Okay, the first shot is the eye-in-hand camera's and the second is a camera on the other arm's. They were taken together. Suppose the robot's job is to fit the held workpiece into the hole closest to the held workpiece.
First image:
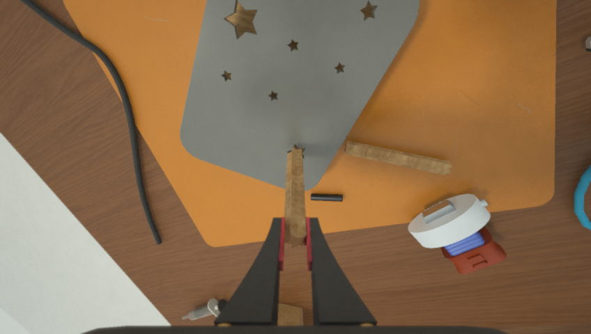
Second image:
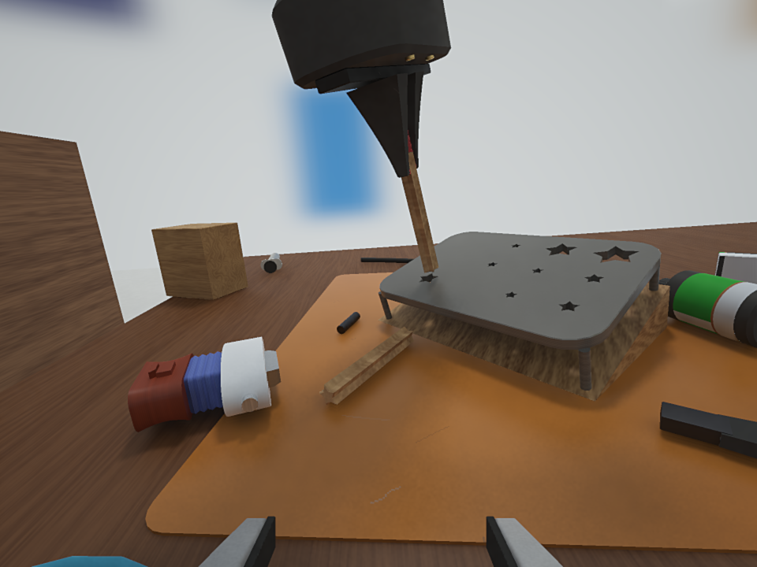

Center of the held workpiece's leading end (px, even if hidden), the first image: [295, 153]
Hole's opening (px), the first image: [297, 152]
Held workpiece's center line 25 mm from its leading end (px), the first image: [295, 171]
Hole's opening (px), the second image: [427, 278]
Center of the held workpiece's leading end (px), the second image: [430, 269]
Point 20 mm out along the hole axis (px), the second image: [421, 253]
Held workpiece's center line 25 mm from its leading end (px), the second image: [423, 237]
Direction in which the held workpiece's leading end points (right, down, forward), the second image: [0.27, 0.87, 0.41]
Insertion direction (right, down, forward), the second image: [0.27, 0.87, 0.41]
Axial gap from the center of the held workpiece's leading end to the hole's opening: 6 mm
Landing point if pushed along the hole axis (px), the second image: [432, 277]
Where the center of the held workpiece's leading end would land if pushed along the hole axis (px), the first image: [295, 149]
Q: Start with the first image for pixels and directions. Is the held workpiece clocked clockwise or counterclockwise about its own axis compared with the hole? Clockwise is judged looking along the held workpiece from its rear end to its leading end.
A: Counterclockwise
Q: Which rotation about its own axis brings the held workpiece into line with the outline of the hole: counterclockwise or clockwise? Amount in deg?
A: 11 degrees clockwise
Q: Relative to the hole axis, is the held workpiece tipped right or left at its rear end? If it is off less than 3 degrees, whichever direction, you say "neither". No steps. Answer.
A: neither
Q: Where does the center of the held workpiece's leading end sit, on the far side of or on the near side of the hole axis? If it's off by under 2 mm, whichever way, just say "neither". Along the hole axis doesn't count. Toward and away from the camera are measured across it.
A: Near side
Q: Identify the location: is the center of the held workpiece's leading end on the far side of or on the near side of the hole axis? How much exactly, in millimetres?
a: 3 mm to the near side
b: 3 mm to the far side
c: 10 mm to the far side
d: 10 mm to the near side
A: a
